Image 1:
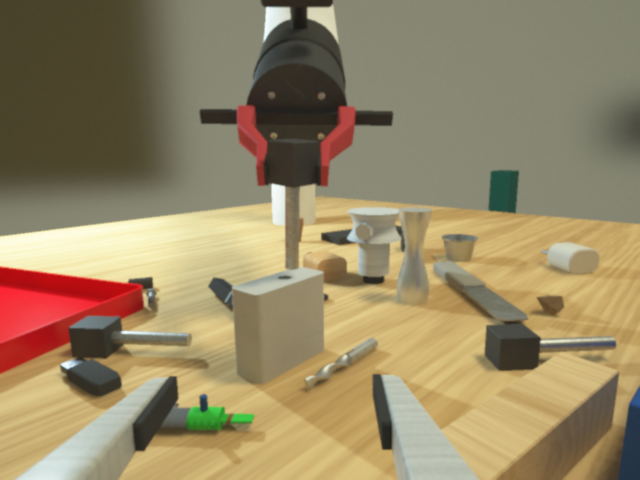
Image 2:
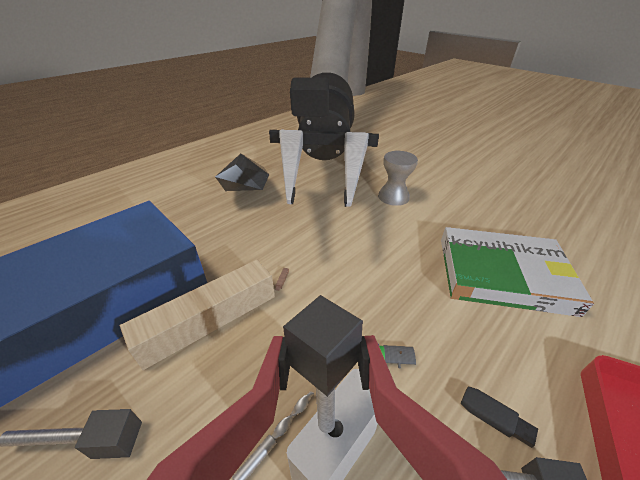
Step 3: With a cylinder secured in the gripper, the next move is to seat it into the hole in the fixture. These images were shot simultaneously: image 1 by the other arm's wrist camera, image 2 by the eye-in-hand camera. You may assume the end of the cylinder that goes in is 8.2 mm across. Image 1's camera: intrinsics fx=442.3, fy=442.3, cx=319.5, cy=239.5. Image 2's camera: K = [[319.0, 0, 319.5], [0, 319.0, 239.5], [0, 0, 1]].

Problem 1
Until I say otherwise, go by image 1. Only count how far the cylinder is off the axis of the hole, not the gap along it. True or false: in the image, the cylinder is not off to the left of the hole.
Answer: True
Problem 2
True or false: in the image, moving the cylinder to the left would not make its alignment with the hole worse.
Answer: True
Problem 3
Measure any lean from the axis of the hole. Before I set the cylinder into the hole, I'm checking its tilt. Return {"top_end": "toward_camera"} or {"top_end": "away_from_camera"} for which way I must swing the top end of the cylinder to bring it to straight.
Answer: {"top_end": "away_from_camera"}
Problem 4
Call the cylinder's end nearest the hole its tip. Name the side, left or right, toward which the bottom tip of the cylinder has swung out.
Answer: left
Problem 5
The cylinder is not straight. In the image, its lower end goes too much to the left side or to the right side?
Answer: left
